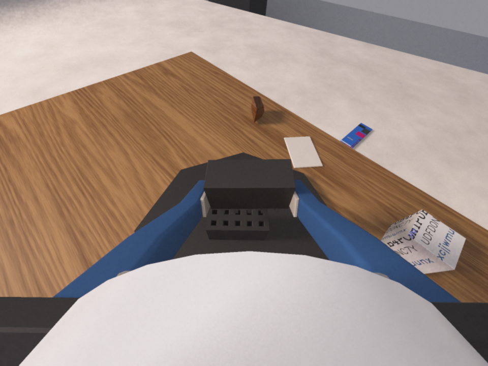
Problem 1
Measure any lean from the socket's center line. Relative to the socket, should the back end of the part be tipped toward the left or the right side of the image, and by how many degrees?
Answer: Toward the right side, 5 degrees
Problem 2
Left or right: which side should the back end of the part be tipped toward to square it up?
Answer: Right
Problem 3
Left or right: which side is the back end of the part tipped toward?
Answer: Left
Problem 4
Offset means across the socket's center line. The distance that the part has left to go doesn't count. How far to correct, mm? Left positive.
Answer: 6.4 mm
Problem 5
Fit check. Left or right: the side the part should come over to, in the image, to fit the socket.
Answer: Left
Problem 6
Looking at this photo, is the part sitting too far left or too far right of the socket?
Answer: It's sitting too far right.
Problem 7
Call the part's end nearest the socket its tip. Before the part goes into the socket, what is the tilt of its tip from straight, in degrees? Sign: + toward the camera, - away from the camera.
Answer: +2°
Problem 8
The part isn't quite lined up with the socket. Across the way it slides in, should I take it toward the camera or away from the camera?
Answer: toward
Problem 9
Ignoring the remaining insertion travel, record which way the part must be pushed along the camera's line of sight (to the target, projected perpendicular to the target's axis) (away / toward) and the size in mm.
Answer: Toward, 2.2 mm
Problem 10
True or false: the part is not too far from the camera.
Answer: False
